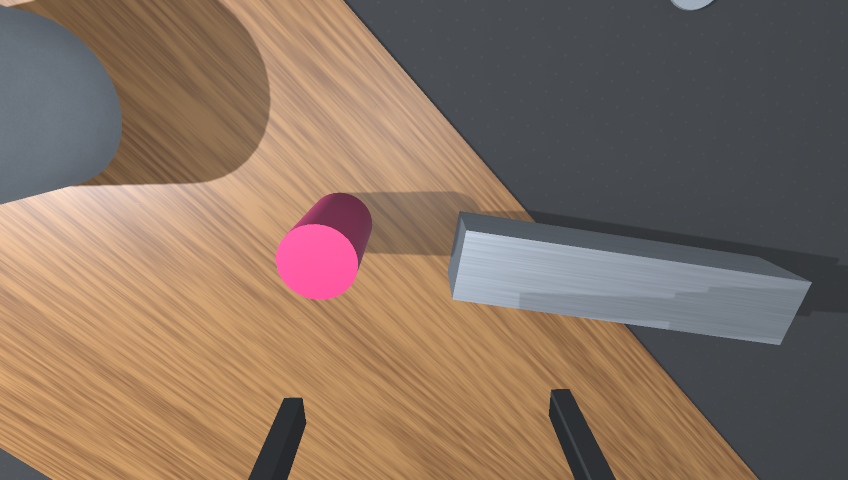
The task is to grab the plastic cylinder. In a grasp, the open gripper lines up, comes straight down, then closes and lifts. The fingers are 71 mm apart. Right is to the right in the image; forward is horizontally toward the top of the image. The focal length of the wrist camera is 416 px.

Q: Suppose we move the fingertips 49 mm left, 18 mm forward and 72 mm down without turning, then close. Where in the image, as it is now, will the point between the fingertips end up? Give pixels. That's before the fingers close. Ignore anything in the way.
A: (312, 257)

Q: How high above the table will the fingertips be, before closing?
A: 33 mm

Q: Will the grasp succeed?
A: Yes.

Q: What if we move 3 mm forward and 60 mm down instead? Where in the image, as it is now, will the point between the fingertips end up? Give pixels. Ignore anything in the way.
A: (424, 299)

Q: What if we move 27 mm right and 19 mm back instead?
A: (515, 455)

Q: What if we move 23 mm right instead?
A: (504, 405)
